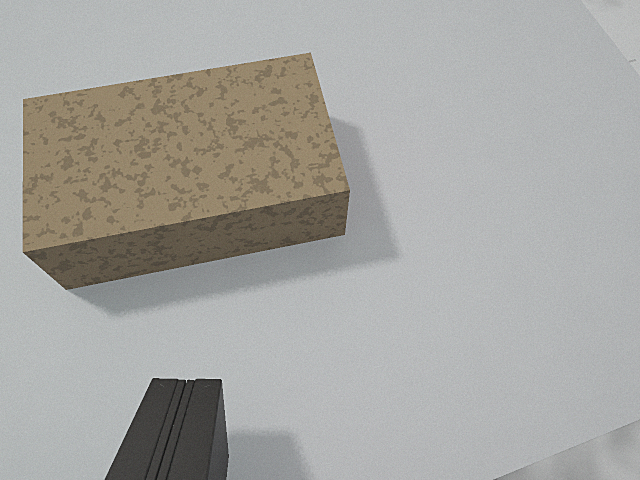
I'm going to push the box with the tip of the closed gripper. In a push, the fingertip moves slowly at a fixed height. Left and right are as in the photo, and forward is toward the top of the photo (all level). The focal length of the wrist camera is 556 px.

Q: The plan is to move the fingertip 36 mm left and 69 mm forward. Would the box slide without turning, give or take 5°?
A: No

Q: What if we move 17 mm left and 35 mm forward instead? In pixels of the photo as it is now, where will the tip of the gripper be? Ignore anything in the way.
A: (136, 262)
